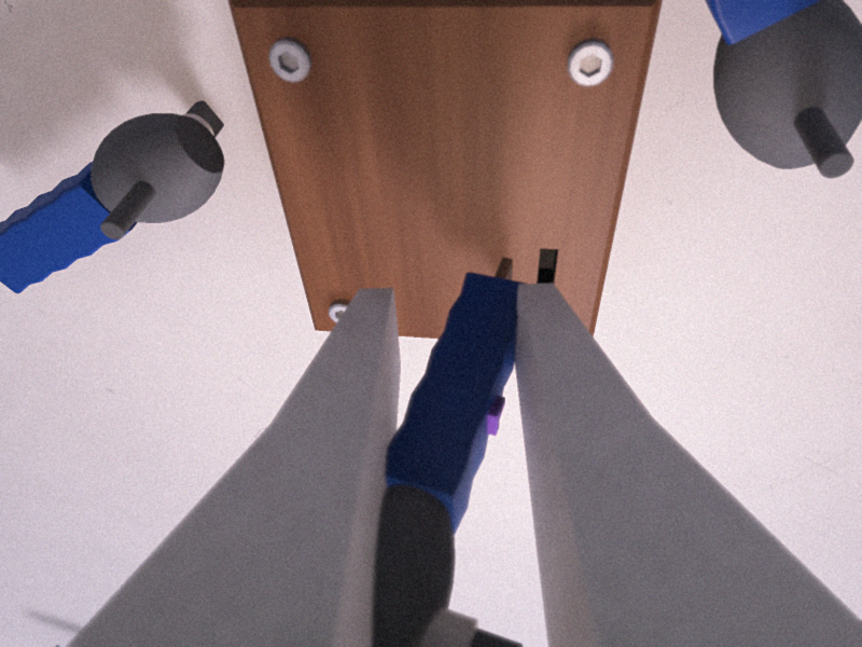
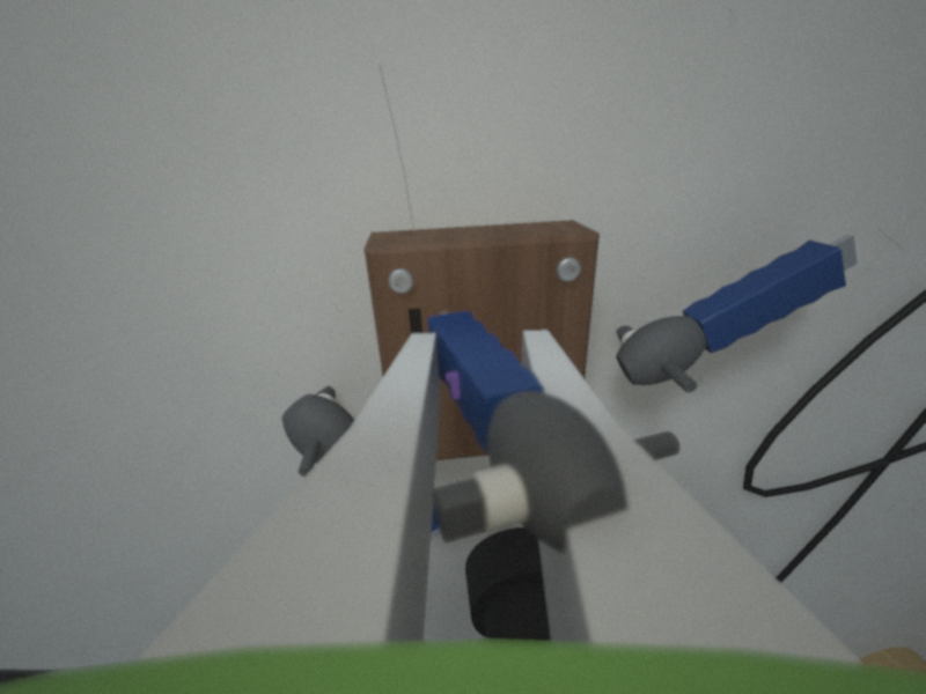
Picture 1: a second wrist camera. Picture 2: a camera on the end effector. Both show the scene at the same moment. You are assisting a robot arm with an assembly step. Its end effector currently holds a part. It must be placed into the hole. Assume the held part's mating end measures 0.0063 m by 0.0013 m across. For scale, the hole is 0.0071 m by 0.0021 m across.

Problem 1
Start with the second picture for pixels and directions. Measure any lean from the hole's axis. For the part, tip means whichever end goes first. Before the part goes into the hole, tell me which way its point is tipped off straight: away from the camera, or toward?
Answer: Away
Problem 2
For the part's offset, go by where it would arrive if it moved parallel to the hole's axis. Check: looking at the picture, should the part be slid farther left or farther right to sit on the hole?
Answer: Farther left
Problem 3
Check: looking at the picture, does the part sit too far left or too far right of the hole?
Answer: Too far right
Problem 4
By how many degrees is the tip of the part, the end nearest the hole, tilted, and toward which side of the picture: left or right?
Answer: 11.8° to the left
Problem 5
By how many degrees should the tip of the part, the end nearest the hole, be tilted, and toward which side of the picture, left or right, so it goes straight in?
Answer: 11.8° to the right
